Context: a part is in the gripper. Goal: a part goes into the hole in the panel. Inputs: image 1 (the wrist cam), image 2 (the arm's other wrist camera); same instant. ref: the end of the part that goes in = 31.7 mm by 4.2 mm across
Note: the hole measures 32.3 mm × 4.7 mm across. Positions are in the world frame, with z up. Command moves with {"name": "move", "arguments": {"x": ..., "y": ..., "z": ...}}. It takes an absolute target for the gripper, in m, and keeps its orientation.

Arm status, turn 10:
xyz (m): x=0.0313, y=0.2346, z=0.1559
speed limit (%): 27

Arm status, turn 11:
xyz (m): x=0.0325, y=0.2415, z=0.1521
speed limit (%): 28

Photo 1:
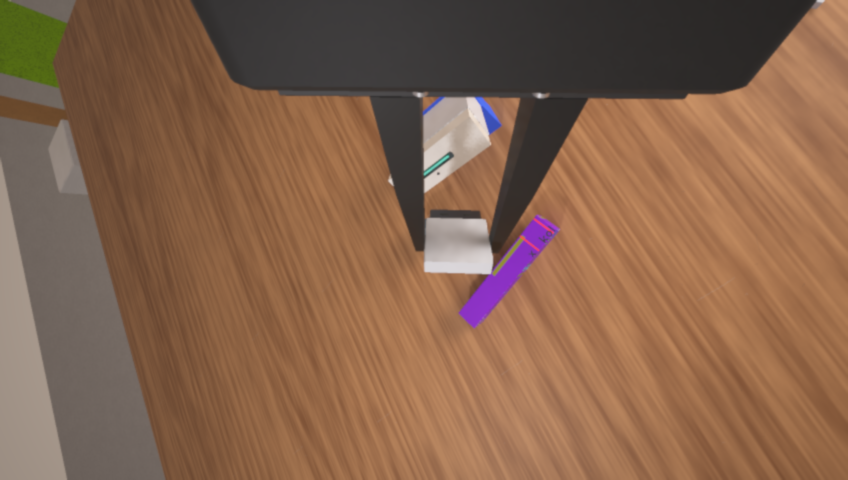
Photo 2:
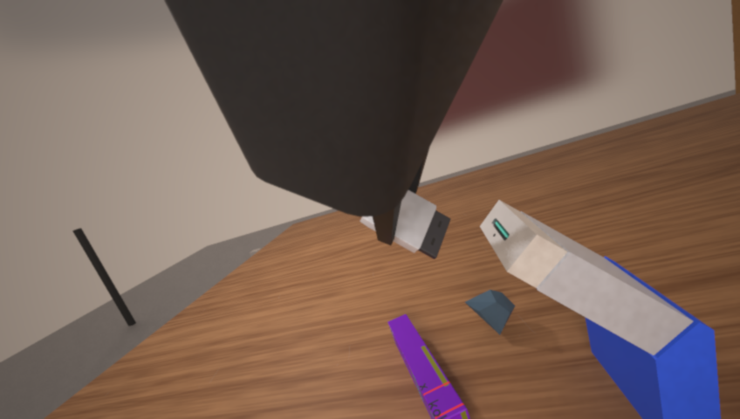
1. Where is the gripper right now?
x=0.0325, y=0.2415, z=0.1521
